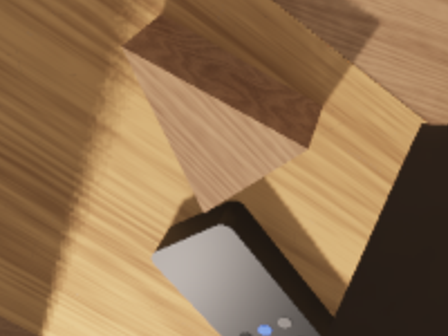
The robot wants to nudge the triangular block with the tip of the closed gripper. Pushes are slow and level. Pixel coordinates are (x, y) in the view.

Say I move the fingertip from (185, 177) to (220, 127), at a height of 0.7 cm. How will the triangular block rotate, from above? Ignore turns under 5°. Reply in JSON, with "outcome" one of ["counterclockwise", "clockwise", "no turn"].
{"outcome": "counterclockwise"}
